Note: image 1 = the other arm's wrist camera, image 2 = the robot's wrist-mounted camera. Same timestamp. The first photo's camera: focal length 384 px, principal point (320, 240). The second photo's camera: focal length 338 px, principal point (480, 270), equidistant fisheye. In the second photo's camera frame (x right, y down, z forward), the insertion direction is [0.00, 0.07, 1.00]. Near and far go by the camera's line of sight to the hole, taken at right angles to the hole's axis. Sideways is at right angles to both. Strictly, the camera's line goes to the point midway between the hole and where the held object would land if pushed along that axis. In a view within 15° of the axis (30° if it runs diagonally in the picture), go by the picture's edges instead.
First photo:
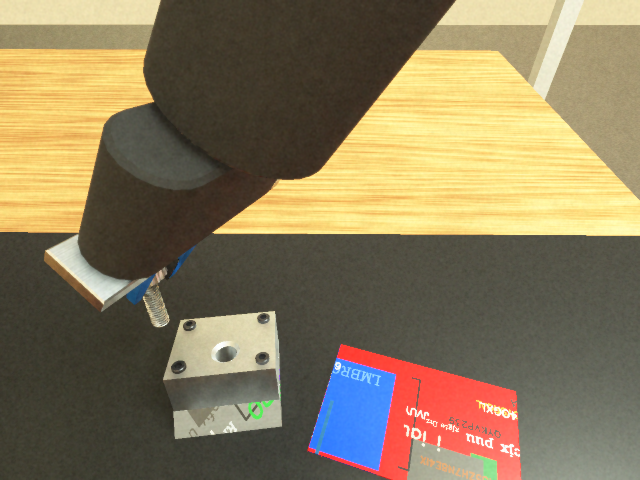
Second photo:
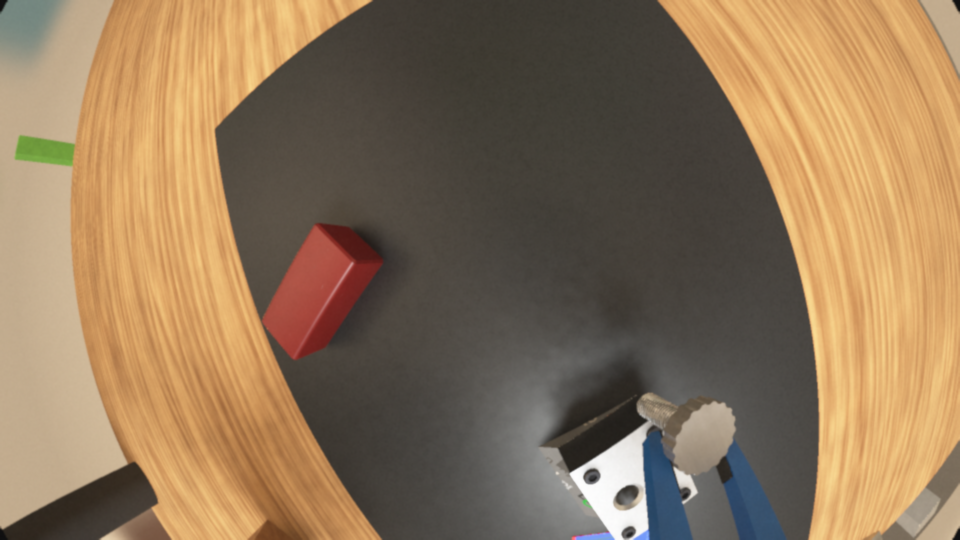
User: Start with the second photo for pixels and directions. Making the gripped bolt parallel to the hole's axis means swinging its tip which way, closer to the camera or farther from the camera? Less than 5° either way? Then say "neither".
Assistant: neither

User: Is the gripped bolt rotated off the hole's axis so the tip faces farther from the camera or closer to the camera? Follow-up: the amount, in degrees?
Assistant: Farther, 1°

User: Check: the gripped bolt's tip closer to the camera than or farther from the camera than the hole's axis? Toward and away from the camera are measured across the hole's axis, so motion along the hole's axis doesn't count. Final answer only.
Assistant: Closer
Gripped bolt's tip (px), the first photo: (161, 322)
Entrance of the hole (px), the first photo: (225, 351)
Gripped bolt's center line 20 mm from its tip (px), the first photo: (149, 289)
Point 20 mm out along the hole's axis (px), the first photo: (218, 317)
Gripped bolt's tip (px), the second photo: (647, 404)
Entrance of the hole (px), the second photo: (628, 497)
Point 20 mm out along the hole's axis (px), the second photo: (651, 528)
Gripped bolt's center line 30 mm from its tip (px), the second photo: (699, 435)
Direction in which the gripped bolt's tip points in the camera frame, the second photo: [0.01, 0.09, 1.00]
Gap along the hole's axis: 3.0 mm
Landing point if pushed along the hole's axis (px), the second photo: (643, 401)
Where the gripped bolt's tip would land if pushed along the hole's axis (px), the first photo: (162, 326)
